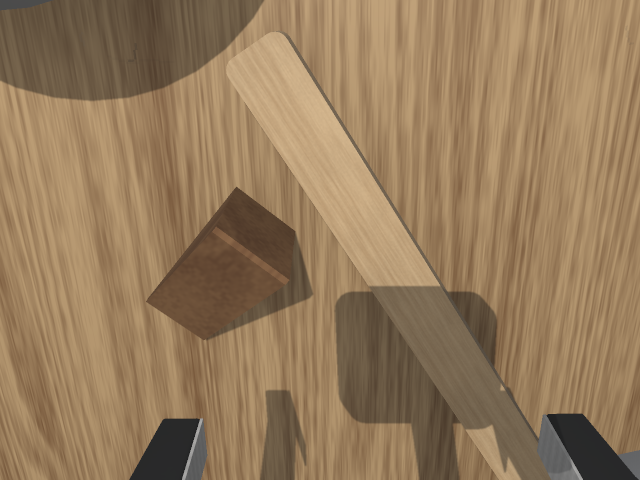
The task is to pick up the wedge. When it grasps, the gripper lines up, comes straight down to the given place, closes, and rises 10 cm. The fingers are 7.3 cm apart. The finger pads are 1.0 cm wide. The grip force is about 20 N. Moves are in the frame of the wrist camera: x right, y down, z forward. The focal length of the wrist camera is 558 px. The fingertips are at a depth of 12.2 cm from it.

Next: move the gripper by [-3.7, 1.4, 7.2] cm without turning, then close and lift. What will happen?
The fingers miss it, and close on air.

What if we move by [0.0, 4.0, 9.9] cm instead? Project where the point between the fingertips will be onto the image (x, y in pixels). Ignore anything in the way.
[348, 448]

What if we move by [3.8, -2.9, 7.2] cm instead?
[460, 279]

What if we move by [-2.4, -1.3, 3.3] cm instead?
[273, 345]

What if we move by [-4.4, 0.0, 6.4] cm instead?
[222, 367]

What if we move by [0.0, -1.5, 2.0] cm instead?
[364, 346]
